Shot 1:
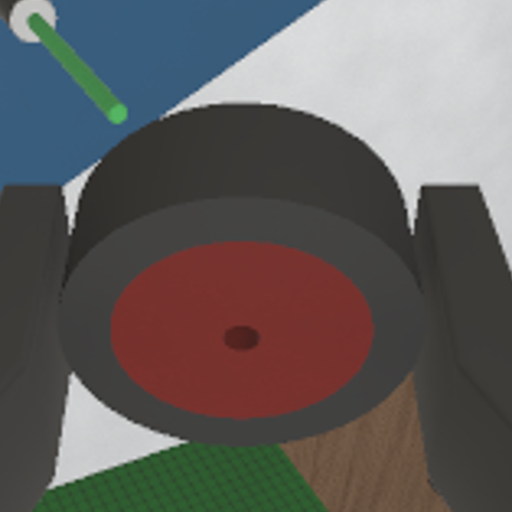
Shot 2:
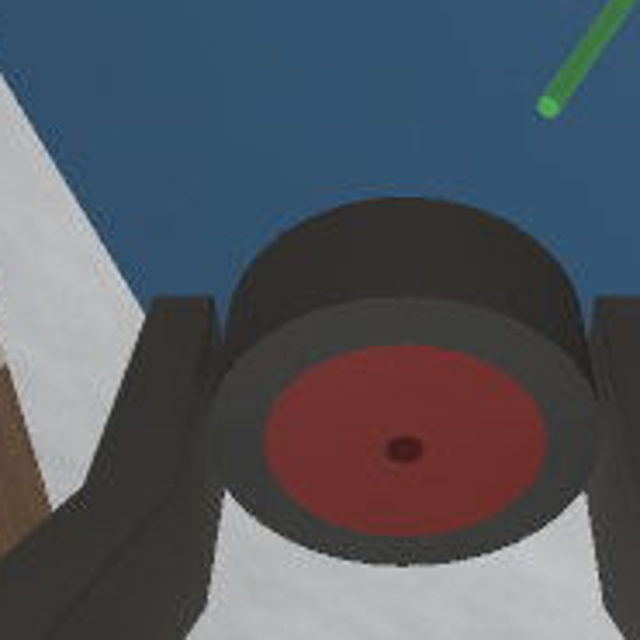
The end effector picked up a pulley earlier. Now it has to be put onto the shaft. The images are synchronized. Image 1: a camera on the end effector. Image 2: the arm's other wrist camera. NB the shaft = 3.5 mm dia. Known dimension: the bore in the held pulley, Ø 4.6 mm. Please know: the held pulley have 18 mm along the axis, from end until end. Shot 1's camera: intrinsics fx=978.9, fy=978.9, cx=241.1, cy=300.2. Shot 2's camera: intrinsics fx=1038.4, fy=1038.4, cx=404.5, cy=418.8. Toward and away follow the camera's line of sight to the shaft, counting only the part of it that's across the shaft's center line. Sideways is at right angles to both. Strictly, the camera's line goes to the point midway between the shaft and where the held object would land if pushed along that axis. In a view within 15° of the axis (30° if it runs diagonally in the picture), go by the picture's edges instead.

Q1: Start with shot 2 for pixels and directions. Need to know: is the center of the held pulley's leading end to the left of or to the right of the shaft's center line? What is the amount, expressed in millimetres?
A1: Right, 2 mm

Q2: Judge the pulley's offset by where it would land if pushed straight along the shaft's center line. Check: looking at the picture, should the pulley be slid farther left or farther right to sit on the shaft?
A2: Farther left

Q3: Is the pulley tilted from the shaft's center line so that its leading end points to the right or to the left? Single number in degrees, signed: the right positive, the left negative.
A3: -22

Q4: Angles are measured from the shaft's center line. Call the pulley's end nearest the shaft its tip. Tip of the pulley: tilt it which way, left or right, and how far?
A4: 22° to the right

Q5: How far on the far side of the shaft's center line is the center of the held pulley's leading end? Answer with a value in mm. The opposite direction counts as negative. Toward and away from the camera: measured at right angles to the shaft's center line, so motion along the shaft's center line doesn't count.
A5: 3

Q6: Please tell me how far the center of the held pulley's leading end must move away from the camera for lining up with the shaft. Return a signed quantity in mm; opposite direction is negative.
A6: -3

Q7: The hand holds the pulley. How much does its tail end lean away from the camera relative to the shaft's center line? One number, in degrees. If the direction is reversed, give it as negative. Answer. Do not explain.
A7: -19

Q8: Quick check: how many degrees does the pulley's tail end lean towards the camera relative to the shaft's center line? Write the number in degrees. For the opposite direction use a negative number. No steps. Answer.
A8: 19
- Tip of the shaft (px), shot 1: [119, 115]
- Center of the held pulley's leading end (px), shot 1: [241, 238]
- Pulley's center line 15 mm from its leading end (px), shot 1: [241, 318]
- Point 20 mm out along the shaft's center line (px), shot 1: [166, 168]
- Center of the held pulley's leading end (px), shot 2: [405, 343]
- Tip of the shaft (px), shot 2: [547, 108]
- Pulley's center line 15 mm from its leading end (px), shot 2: [405, 429]
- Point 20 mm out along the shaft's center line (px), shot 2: [490, 188]
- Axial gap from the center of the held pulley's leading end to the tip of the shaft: 48 mm
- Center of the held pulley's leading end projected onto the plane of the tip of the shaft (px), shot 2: [550, 131]
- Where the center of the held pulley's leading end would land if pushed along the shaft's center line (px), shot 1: [111, 96]
